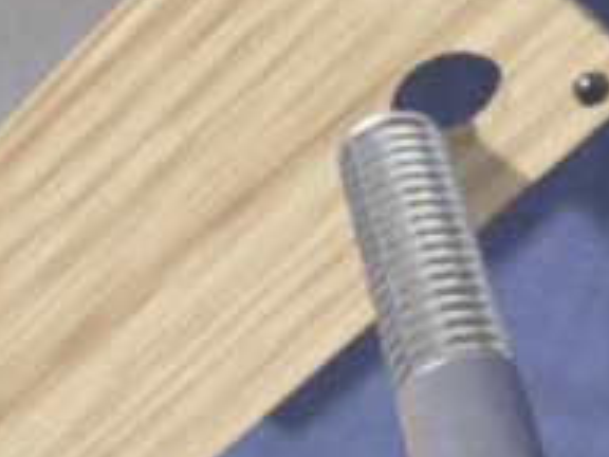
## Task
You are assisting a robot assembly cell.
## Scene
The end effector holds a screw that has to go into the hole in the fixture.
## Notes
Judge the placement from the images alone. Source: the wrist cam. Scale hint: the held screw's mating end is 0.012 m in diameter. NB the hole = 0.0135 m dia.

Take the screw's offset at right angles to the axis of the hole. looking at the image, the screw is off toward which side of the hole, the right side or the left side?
the left side
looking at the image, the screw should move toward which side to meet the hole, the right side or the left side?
the right side
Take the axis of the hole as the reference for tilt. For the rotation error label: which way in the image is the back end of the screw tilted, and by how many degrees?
Left, 2.5°
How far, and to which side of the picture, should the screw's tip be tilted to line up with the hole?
2.5° to the left
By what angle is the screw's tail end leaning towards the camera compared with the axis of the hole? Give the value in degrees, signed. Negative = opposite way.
-4.8
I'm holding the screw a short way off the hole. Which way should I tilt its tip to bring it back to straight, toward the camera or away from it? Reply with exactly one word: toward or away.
away
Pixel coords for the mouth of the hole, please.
(451, 102)
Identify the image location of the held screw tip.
(390, 148)
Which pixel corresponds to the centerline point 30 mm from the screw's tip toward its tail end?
(453, 370)
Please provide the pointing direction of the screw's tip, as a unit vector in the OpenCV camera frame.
[-0.27, -0.69, 0.67]
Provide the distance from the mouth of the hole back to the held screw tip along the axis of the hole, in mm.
3 mm
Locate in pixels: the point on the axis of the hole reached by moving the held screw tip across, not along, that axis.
(458, 120)
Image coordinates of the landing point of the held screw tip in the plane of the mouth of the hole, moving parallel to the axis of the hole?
(384, 129)
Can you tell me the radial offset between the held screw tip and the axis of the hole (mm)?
8 mm
